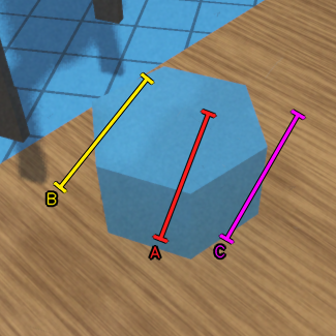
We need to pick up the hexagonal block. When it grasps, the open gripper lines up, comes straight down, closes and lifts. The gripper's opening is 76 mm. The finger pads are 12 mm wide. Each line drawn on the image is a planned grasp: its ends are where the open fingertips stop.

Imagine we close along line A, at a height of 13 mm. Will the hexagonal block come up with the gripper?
Yes
